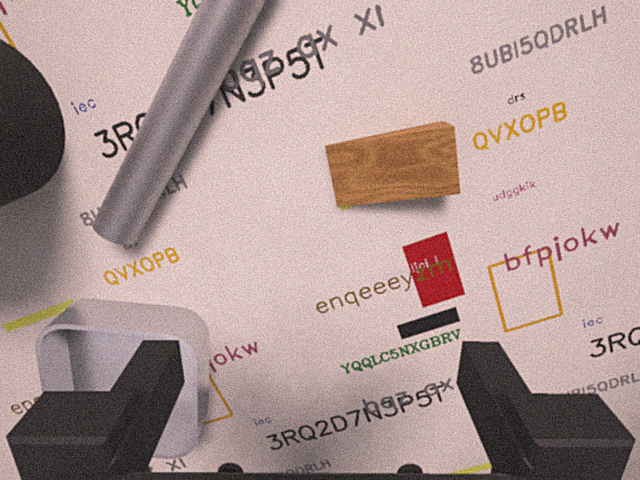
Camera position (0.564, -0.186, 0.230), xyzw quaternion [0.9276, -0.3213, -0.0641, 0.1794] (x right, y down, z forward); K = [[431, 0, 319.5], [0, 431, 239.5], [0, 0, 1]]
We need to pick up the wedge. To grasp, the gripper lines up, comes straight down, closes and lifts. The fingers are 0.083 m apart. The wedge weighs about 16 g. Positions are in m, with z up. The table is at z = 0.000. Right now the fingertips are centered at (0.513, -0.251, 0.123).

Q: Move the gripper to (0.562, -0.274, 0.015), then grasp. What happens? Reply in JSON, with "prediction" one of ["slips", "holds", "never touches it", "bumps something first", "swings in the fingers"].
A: {"prediction": "never touches it"}

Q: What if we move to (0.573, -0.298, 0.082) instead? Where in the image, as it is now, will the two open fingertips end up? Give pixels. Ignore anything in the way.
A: (409, 292) and (622, 293)

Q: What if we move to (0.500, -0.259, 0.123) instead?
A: (172, 397) and (435, 398)
